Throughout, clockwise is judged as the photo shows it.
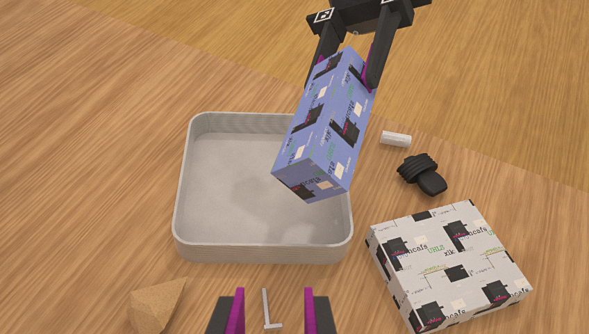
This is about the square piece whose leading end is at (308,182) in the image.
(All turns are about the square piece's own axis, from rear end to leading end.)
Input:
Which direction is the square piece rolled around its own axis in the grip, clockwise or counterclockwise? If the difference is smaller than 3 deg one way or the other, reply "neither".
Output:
Counterclockwise
